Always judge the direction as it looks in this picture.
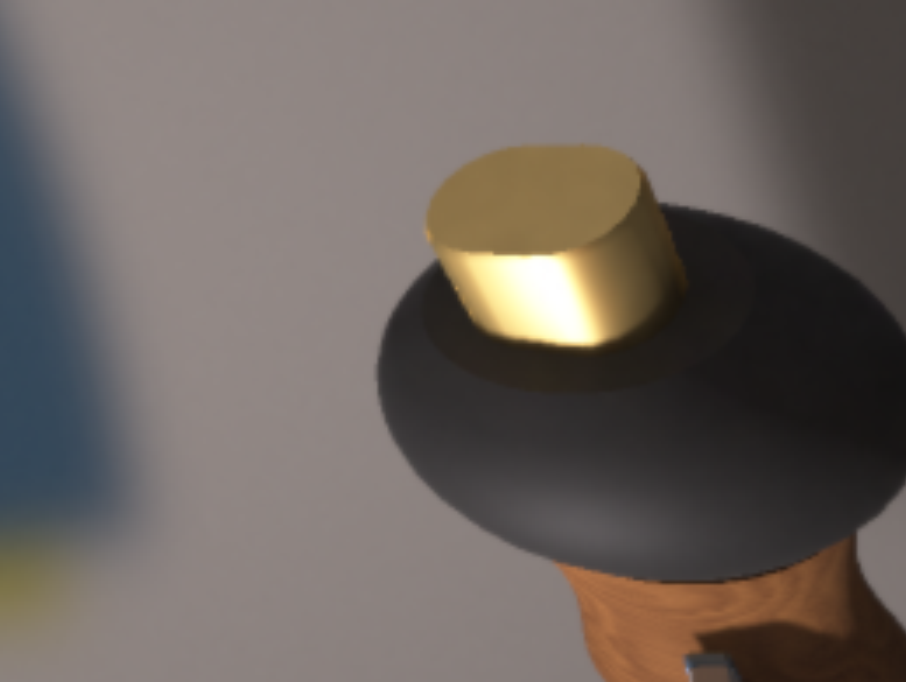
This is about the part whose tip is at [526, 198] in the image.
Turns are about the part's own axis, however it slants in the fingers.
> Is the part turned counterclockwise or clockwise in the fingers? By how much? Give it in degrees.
25 degrees clockwise
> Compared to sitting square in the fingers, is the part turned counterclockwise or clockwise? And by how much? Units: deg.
25 degrees clockwise
